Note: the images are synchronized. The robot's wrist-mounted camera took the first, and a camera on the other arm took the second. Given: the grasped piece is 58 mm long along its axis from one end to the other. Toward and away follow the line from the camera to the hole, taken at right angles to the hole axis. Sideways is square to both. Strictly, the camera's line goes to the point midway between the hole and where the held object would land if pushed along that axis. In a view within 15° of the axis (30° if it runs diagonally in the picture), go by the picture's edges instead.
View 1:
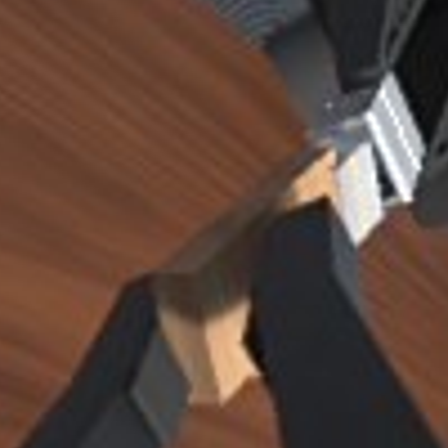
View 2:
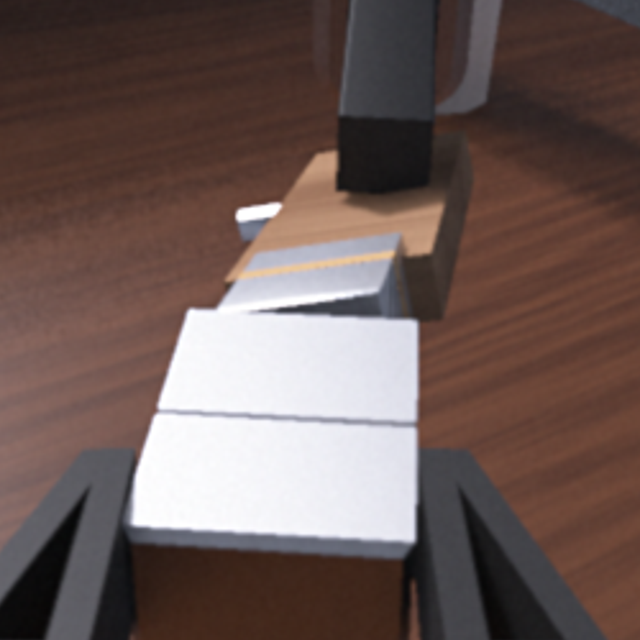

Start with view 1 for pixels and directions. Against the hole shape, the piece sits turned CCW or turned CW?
CW

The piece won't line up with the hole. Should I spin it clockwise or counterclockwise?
Spin it 13.5° counterclockwise.

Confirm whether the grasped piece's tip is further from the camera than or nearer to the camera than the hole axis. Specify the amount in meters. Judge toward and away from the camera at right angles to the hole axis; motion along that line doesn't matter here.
0.0000 m

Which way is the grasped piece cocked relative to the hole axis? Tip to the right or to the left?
right

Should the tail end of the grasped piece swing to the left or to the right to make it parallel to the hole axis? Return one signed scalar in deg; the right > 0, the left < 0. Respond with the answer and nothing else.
11.7

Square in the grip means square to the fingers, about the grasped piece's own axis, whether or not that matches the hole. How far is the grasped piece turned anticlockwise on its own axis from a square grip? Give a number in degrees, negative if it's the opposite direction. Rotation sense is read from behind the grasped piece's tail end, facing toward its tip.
-16.7
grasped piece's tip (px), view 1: [352, 177]
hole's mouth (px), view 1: [356, 168]
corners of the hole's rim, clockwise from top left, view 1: [315, 141], [365, 123], [398, 195], [349, 212]
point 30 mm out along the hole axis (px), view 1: [324, 247]
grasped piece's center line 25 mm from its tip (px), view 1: [291, 237]
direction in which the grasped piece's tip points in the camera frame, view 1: [0.36, -0.42, 0.83]
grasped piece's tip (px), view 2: [308, 351]
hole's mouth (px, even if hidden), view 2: [303, 380]
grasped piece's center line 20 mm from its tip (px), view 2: [347, 268]
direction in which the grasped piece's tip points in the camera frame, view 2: [-0.19, 0.26, -0.95]
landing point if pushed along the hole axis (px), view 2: [304, 380]
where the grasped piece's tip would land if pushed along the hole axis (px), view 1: [356, 168]

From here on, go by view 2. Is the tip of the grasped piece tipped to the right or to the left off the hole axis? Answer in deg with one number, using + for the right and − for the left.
-7.1

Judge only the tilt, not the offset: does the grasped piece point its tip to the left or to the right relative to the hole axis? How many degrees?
7.1° left

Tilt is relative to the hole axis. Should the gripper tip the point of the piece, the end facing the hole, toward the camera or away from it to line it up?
Away from it

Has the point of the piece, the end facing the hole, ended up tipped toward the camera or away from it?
Toward the camera
